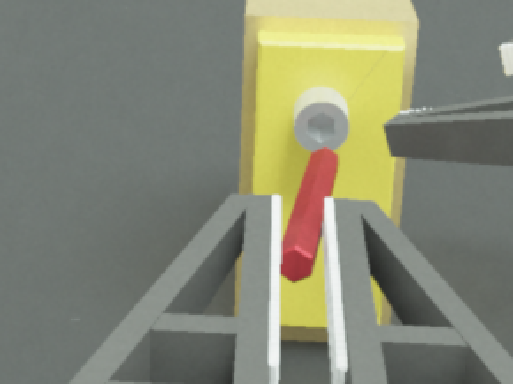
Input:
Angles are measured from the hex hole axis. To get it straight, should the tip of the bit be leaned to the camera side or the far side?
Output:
Lean it 6° to the camera side.
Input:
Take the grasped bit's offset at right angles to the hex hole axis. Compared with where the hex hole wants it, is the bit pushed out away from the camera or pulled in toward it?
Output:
Pulled in
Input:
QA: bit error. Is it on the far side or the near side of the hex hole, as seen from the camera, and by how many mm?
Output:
Near side, 1 mm
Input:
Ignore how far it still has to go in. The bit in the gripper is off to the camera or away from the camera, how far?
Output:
To the camera, 1 mm.
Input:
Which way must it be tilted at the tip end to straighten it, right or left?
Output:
left
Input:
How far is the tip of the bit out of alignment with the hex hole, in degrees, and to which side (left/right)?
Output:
6 degrees, right
